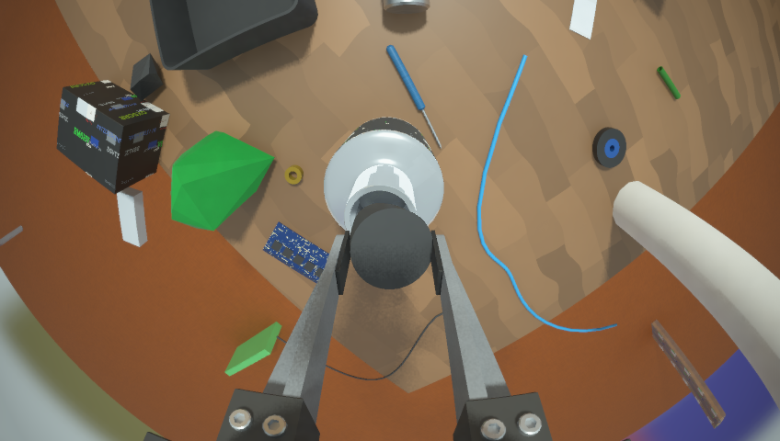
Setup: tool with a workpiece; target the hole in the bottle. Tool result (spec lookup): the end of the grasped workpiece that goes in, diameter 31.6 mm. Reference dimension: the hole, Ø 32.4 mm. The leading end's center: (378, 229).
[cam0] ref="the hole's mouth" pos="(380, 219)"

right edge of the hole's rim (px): (410, 223)
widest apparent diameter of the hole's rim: 61 px
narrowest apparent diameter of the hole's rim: 55 px
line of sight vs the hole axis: 24.8 degrees
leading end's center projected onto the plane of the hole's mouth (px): (379, 224)
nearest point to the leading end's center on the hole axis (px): (379, 224)
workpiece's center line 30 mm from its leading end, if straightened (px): (375, 260)
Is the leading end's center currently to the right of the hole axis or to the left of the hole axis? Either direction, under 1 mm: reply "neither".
neither
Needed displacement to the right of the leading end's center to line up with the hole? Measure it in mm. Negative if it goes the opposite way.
0.1
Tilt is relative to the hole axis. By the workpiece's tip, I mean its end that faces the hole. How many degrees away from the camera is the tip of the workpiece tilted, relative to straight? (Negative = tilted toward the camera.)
15.0°
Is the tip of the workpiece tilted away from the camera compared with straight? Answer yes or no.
yes
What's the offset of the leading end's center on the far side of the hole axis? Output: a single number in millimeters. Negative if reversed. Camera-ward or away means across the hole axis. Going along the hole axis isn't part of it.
2.6
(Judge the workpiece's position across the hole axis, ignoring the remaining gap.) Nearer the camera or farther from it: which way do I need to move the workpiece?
Nearer the camera.
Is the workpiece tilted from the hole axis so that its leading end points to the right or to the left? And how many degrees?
left, 9.4 degrees
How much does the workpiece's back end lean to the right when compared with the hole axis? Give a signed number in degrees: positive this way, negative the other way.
9.4
